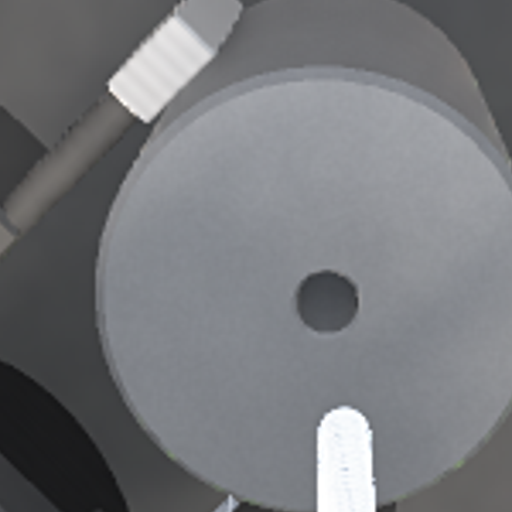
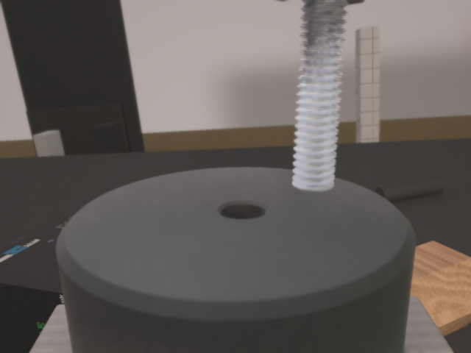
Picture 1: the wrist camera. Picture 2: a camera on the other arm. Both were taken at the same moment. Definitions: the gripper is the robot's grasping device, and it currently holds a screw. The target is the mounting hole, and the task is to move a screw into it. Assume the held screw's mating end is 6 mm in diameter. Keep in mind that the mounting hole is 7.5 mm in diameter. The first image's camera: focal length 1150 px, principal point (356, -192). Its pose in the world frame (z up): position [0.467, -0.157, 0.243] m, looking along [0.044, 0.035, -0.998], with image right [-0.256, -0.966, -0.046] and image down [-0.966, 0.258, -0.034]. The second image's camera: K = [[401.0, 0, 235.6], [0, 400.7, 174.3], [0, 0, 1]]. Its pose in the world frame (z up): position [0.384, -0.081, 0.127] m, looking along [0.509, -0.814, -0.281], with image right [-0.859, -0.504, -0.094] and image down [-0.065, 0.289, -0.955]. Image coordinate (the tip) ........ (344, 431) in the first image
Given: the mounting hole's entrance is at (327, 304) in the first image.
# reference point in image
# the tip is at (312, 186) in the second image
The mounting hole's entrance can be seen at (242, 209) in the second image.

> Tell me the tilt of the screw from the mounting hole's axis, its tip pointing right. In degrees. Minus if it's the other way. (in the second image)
-2
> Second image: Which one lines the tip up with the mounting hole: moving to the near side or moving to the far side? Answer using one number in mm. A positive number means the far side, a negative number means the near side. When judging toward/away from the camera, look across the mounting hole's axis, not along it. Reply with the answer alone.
6.1
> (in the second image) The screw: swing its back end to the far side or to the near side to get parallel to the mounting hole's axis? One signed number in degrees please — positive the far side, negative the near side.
0
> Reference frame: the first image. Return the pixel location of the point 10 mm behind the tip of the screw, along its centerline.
(345, 486)
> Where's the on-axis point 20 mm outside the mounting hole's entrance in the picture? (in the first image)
(323, 391)
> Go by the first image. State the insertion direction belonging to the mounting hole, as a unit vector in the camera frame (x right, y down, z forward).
[-0.01, -0.02, 1.00]
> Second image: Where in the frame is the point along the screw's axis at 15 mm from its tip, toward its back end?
(319, 77)
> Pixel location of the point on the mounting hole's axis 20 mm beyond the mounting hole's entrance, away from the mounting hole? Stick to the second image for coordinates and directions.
(240, 84)
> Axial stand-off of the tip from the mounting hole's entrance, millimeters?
6.1 mm
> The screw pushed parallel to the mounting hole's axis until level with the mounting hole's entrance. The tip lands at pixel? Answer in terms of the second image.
(311, 225)
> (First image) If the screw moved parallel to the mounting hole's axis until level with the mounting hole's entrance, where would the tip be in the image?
(344, 403)
